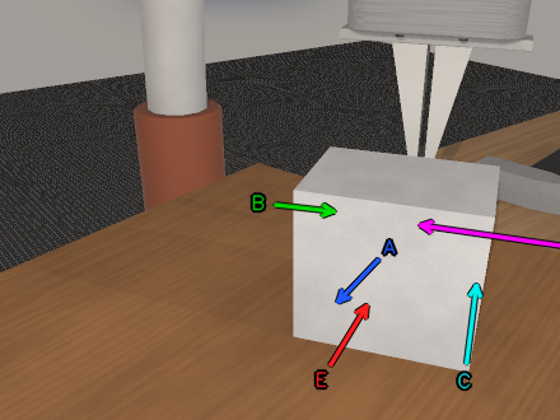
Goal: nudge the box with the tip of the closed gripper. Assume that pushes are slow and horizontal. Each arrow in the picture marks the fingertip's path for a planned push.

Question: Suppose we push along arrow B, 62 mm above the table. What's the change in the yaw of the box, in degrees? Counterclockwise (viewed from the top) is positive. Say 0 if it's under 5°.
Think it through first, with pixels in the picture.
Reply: The push goes from [275, 204] to [333, 211].
In the picture, it goes mostly right.
The center of mass is at [395, 252]. Projected to the push's height, it's at [398, 218].
The push's line passes through the center of mass.
Pushing right, through the center of mass, slides it with almost no turn.
Answer: 0
